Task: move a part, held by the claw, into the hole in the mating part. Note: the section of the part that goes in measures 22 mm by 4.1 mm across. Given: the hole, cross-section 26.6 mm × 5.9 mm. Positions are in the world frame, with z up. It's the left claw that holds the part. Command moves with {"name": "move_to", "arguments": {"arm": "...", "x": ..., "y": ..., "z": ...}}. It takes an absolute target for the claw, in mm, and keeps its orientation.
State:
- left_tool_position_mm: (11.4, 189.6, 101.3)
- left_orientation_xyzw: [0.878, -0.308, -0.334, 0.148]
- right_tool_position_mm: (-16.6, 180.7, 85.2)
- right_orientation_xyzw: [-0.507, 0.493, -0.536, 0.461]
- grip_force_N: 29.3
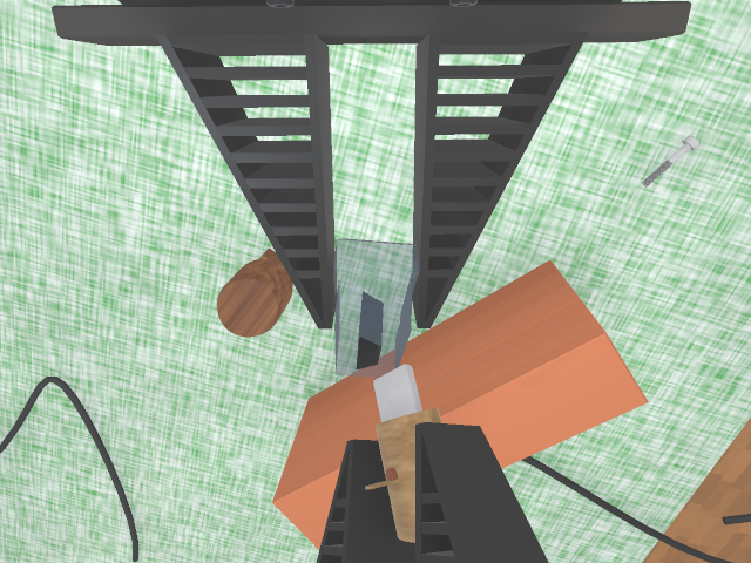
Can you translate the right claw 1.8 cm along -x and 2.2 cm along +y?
{"name": "move_to", "arguments": {"arm": "right", "x": -34.6, "y": 202.7, "z": 85.2}}
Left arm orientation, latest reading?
[0.878, -0.308, -0.334, 0.148]
